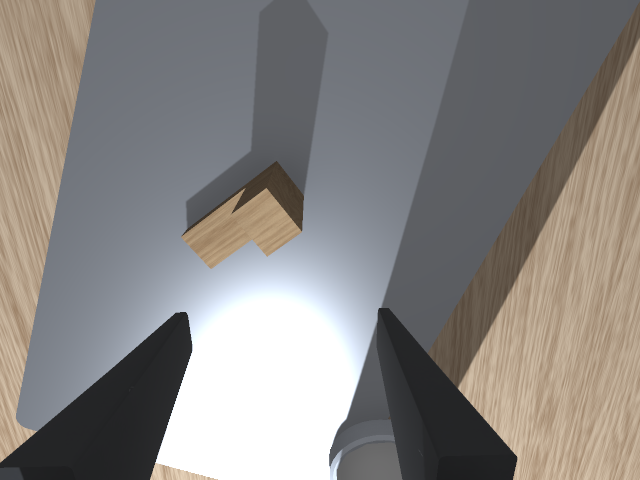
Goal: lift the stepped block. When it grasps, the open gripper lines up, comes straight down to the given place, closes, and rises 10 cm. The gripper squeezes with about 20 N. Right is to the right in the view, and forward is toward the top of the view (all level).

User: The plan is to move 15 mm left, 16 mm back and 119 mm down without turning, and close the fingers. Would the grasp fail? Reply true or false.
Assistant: true

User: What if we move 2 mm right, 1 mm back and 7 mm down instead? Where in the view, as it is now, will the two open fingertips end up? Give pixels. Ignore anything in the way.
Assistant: (200, 322) and (378, 319)

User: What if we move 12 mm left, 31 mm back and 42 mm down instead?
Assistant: (196, 336) and (334, 333)

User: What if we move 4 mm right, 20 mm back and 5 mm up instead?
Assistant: (203, 389) and (387, 385)

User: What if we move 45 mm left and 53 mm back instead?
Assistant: (86, 451) and (251, 447)

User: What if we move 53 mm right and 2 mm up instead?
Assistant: (349, 332) and (535, 328)

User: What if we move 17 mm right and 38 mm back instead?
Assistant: (249, 418) and (418, 414)

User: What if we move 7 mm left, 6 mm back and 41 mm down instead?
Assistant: (202, 287) and (347, 284)

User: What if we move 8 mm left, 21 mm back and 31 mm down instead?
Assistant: (196, 332) and (344, 329)
